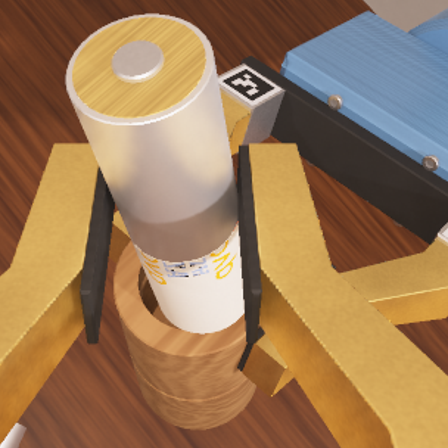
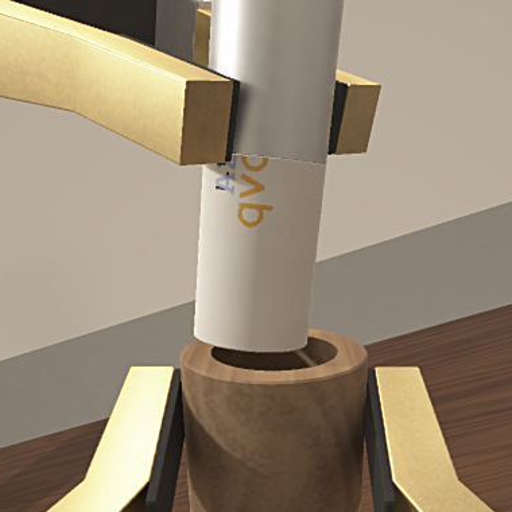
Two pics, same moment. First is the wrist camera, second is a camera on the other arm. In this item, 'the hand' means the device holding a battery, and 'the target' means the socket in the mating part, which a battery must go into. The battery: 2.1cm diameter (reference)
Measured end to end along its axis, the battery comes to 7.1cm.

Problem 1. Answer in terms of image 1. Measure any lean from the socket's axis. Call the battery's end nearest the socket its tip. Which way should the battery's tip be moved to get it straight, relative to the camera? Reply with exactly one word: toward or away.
away
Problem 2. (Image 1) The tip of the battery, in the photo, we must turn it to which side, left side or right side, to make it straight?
left
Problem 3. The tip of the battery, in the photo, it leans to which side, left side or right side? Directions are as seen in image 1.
right
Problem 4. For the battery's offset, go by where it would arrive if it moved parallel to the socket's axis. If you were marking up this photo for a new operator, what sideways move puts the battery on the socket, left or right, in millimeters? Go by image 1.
Left, 3 mm
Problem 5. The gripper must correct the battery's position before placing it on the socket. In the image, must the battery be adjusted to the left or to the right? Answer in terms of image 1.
To the left
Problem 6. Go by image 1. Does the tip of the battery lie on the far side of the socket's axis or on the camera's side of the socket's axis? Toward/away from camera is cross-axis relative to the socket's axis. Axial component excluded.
camera's side
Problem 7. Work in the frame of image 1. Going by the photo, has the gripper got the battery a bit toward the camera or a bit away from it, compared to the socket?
A bit toward the camera, 3 mm.
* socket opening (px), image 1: (191, 279)
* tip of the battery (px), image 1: (205, 288)
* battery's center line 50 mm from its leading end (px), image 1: (164, 150)
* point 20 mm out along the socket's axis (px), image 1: (188, 235)
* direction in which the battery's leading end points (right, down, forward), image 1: [0.13, 0.58, 0.81]
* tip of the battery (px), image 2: (250, 339)
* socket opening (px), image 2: (274, 350)
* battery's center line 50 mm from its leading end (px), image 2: (275, 39)
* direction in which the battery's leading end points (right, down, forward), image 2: [-0.10, 0.95, 0.31]
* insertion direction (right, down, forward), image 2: [0.00, 0.93, 0.37]
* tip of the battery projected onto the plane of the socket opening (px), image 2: (250, 350)
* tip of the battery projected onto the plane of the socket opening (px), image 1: (205, 292)
